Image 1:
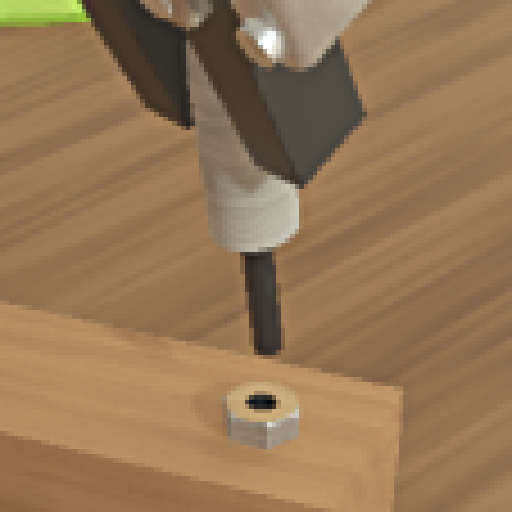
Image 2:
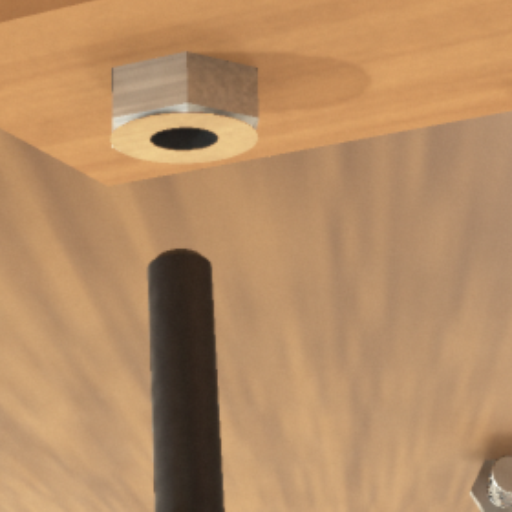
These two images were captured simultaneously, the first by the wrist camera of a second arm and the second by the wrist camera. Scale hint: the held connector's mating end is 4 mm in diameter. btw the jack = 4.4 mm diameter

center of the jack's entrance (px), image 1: [261, 402]
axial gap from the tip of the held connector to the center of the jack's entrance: 7.7 mm
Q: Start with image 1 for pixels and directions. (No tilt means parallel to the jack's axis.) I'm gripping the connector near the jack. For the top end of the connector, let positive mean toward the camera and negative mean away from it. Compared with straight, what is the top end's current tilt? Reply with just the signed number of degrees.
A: 5
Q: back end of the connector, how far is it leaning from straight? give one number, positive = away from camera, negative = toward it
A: -5°
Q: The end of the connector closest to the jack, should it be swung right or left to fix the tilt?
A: It should be swung left.
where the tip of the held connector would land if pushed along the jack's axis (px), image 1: [266, 402]
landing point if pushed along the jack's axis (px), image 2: [177, 141]
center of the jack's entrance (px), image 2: [184, 138]
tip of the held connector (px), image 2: [179, 258]
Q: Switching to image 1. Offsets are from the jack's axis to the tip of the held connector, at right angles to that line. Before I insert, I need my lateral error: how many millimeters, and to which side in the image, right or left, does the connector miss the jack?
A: 0.6 mm, right
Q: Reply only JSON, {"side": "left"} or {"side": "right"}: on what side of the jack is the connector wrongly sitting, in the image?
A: {"side": "right"}
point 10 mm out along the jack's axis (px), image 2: [186, 292]
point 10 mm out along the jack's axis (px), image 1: [264, 334]
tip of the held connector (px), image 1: [268, 350]
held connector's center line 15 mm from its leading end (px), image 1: [256, 247]
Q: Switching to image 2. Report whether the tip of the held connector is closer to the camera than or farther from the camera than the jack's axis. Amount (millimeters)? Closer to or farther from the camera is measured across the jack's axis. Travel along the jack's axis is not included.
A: 0.5 mm farther
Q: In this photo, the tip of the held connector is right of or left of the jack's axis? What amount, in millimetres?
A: 0.4 mm left
